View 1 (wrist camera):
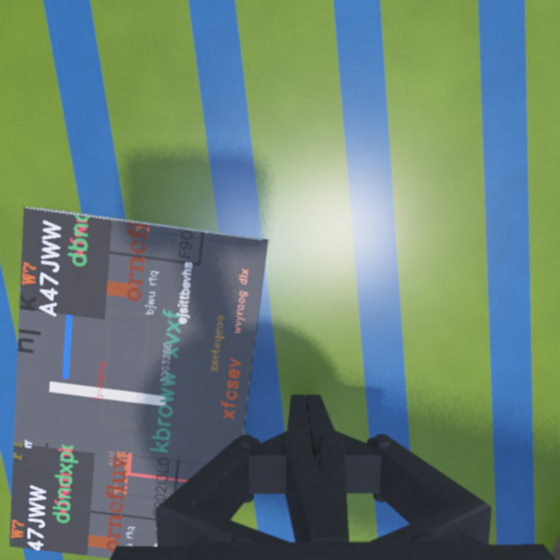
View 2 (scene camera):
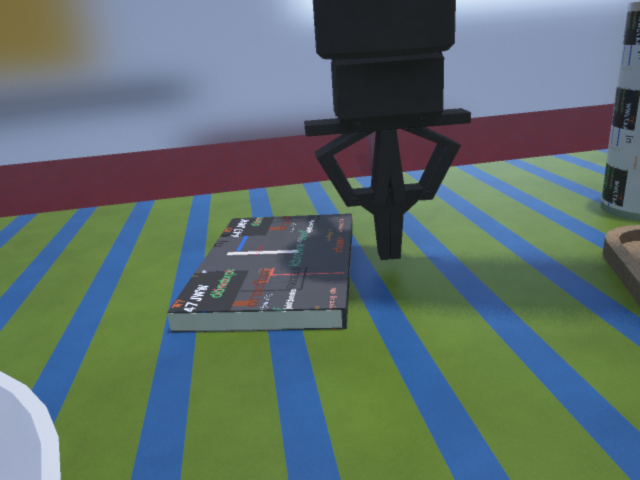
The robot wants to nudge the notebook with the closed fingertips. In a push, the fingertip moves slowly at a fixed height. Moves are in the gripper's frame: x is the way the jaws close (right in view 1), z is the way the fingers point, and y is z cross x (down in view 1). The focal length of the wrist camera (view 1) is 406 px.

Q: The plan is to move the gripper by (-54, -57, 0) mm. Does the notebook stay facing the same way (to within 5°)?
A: No
